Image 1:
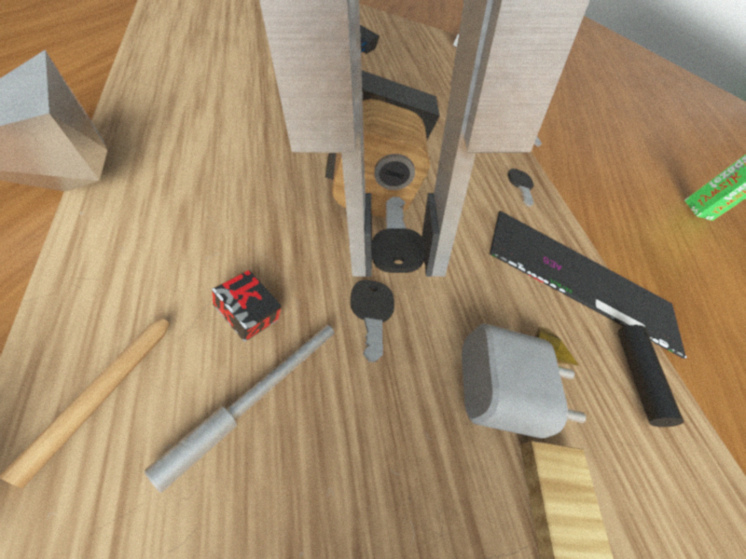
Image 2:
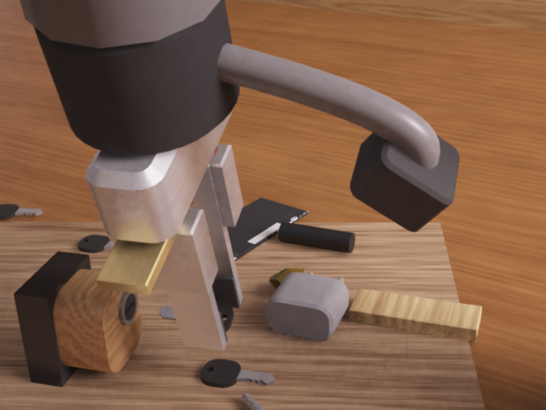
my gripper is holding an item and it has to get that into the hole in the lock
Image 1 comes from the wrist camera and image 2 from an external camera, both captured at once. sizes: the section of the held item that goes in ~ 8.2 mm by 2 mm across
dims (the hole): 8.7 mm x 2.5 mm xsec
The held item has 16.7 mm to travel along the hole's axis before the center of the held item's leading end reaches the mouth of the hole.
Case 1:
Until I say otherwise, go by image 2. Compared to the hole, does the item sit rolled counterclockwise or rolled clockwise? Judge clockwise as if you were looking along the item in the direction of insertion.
Counterclockwise
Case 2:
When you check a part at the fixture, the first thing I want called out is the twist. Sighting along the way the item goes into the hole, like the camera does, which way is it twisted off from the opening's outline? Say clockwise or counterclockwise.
counterclockwise
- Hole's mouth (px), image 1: (394, 174)
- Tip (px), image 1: (395, 198)
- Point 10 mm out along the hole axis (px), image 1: (395, 188)
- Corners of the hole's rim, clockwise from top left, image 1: (386, 169), (404, 174), (402, 178), (384, 173)
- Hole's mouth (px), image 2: (130, 306)
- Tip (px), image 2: (160, 310)
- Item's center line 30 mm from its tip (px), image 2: (214, 318)
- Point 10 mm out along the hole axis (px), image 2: (148, 309)
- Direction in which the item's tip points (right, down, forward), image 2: [-0.96, -0.09, 0.26]
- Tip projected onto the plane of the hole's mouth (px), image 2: (130, 306)
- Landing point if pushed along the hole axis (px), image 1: (394, 174)
